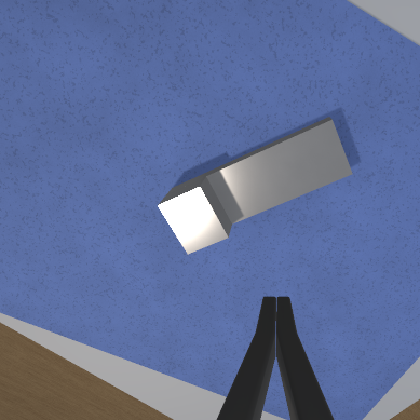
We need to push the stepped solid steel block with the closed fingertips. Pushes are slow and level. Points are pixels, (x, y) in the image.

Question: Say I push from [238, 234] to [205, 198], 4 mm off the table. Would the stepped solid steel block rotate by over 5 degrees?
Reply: Yes.
